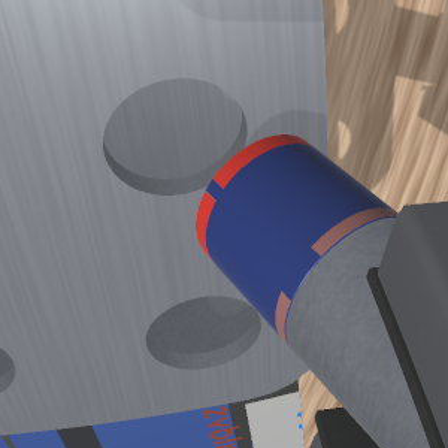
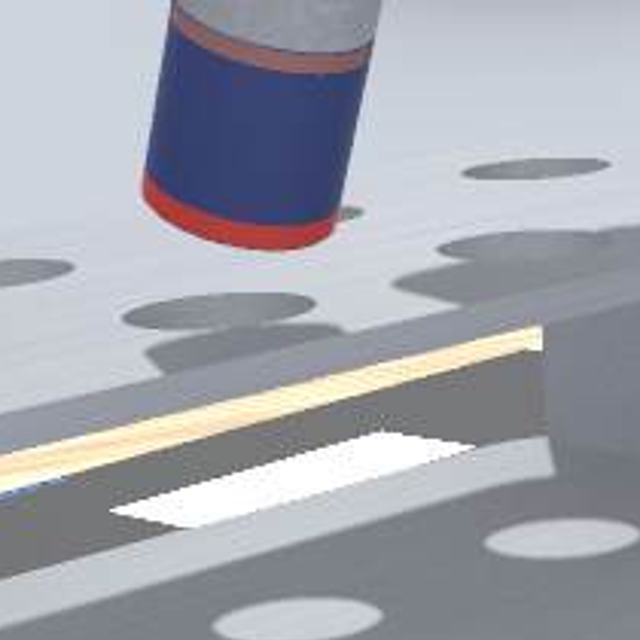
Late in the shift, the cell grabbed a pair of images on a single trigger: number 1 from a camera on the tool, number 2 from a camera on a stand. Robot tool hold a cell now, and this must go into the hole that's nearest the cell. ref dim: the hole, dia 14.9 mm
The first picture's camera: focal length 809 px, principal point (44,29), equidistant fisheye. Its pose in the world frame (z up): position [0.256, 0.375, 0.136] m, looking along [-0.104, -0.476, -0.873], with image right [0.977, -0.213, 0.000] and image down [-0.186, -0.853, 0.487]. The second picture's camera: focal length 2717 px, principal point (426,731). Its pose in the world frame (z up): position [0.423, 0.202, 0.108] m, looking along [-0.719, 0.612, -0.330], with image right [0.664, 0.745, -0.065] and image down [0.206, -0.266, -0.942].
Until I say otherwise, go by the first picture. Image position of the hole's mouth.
(175,140)

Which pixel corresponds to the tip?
(258,199)

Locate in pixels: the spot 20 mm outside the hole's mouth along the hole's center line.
(206,285)

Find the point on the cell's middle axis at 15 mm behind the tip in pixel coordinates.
(355,290)

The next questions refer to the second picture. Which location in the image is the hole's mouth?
(219,310)

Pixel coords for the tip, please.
(238,209)

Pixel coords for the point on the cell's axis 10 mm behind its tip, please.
(262,79)

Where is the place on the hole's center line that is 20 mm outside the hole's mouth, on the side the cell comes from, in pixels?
(194,39)

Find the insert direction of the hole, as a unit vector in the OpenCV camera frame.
[0.07, 0.94, 0.33]

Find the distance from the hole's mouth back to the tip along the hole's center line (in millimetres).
8 mm

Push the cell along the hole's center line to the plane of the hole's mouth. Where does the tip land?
(248,324)

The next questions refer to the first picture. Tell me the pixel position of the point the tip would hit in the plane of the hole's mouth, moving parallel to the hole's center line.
(241,146)

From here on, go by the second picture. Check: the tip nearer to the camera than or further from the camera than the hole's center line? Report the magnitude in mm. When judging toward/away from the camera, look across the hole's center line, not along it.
nearer, 7 mm

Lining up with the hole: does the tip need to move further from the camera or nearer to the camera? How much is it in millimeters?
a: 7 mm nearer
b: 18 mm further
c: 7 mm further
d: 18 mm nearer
c

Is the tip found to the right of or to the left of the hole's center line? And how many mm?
right, 2 mm

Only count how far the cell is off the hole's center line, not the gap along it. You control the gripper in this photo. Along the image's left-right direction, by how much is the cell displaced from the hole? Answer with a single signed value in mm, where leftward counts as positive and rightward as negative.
-2 mm

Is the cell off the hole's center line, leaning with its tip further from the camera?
yes

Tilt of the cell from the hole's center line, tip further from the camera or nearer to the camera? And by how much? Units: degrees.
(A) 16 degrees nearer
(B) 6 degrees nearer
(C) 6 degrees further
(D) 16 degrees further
D
